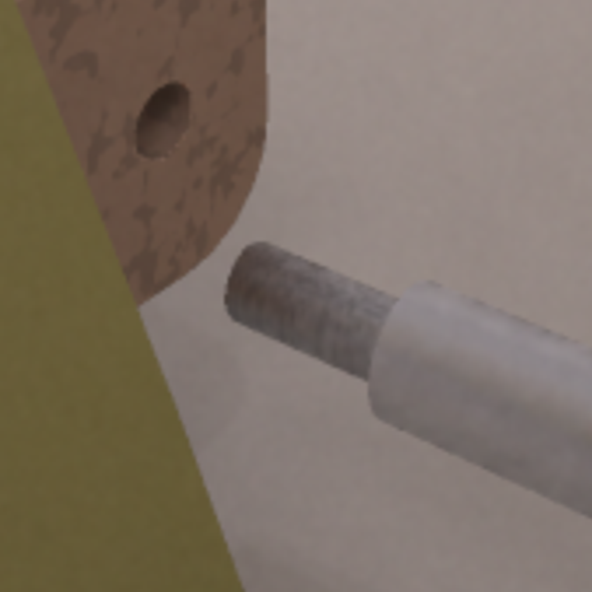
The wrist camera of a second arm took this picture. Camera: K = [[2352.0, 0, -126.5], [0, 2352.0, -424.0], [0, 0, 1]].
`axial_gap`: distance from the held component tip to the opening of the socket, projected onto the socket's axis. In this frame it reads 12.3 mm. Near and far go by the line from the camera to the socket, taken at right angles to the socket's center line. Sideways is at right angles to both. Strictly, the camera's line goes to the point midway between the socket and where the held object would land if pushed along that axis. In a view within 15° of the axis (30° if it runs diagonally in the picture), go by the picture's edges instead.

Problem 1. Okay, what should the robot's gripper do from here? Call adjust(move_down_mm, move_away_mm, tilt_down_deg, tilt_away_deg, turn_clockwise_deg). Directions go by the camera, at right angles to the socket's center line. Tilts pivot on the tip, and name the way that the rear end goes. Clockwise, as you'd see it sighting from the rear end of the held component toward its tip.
adjust(-7.2, -0.4, 5, -5, 0)
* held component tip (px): (247, 280)
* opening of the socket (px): (164, 121)
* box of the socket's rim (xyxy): [136, 82, 192, 160]
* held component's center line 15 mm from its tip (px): (433, 362)
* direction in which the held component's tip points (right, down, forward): [-0.74, -0.18, 0.65]
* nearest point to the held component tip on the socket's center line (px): (289, 187)
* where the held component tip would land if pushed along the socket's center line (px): (124, 209)
